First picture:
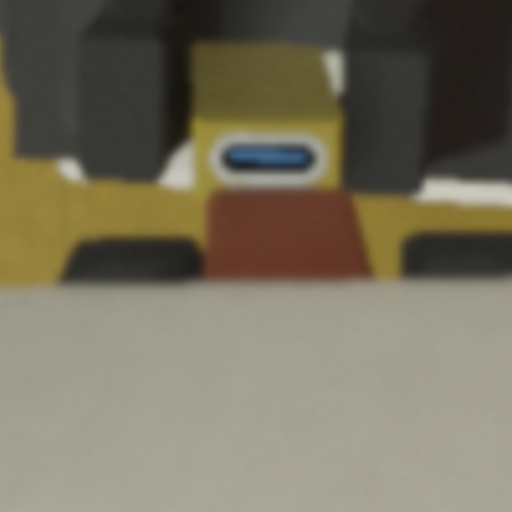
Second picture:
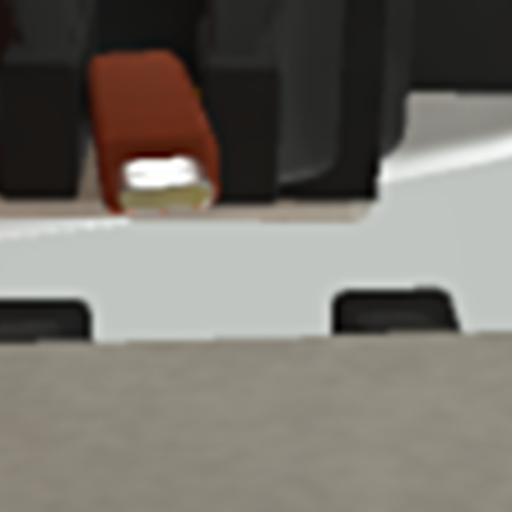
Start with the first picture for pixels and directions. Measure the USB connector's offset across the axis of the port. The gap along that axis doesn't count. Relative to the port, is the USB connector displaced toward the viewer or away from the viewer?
Toward the viewer
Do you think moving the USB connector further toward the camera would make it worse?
Yes
